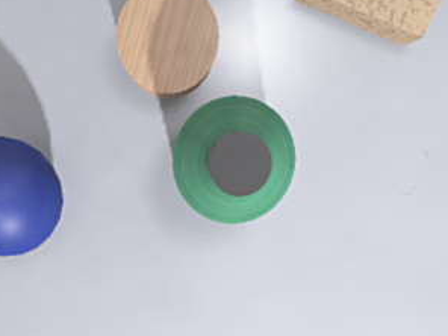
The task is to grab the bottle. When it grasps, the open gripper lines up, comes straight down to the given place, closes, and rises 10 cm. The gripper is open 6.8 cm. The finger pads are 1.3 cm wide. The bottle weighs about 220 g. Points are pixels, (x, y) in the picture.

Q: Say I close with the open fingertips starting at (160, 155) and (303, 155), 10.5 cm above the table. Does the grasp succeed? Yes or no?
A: Yes
